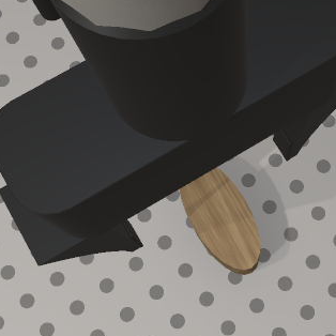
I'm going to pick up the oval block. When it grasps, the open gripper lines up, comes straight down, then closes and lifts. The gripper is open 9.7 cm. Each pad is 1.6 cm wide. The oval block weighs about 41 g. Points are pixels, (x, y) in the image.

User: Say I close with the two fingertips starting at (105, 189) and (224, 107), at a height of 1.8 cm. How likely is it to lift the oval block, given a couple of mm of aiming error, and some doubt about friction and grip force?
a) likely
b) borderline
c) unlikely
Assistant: c
